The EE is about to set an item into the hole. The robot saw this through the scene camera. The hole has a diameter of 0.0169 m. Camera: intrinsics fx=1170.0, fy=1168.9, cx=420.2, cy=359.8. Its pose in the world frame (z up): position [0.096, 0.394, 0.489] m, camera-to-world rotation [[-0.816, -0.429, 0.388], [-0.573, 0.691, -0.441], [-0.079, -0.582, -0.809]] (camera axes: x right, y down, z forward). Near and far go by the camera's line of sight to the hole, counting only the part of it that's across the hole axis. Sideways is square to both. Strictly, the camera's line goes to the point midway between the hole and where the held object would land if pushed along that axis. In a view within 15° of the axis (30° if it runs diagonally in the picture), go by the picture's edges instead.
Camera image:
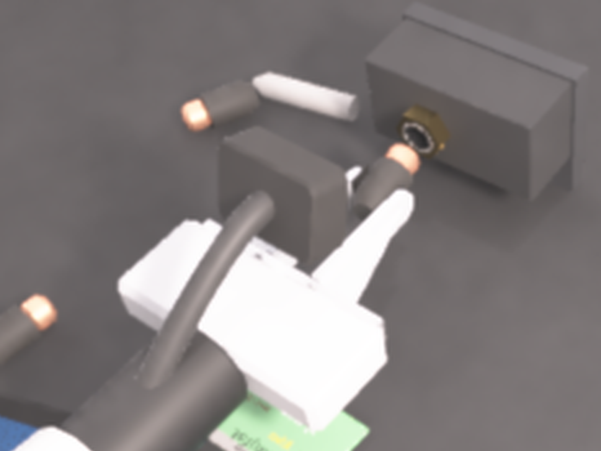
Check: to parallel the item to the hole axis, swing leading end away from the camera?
no
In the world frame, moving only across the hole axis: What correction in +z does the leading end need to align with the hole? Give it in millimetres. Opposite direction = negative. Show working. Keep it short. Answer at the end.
Move right ≈ -2.0 mm, along [-0.83, 0.00, -0.56]
Move away from the camera ≈ 10.3 mm, along [0.56, 0.00, -0.83]
z: -2.0 × -0.56 + 10.3 × -0.83 = -7.4 mm
Answer: -7.4
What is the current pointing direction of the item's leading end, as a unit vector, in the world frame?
[0.14, -0.99, 0.00]
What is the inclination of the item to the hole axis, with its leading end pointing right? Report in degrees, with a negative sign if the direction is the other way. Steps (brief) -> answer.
Leading end at (406,154)
30 mm back along its center line: (379,193)
If it were straight, that would be at (372,190)
The difference has a component of 7.0 px right
At about 1.98 px/mm, that's 7.0 / 1.98 = 3.5 mm
Its rear end leans asin(3.5 / 30) = 7° that way, so its leading end points left
Answer: -7
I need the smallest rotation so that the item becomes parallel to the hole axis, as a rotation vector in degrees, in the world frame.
[0, 0, -8]
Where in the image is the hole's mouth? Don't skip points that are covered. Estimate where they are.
(417,137)
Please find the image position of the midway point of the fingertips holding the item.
(387,186)
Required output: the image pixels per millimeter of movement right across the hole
1.9
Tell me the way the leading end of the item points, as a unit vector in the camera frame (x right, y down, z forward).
[0.45, -0.74, 0.49]
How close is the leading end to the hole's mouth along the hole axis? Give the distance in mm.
19.2 mm
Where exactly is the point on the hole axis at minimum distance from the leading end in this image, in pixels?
(396,159)
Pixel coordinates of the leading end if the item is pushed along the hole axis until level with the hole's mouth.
(427,132)
